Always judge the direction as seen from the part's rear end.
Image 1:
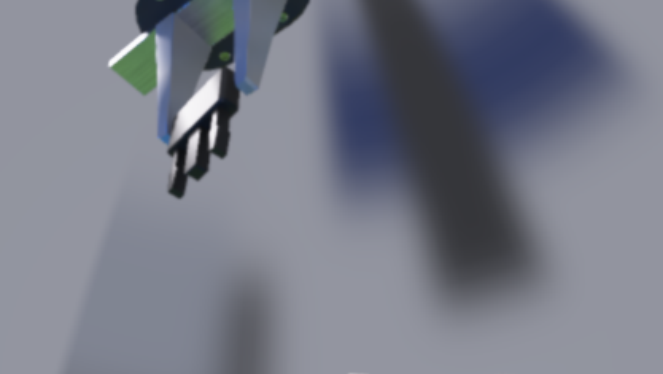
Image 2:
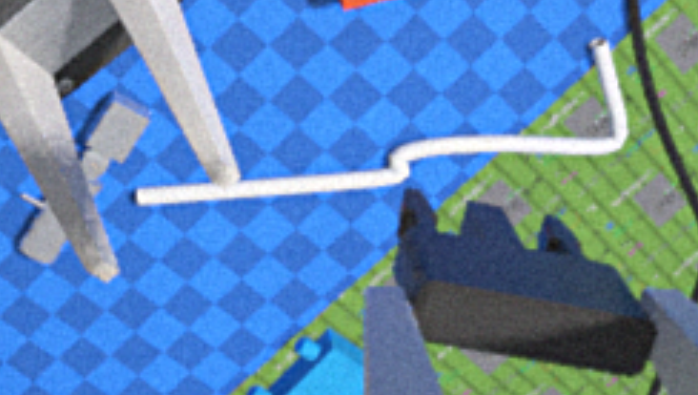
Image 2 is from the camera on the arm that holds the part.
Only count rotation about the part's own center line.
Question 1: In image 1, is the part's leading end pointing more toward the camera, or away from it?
toward
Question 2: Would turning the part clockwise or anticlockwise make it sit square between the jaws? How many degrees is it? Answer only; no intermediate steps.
10 degrees anticlockwise
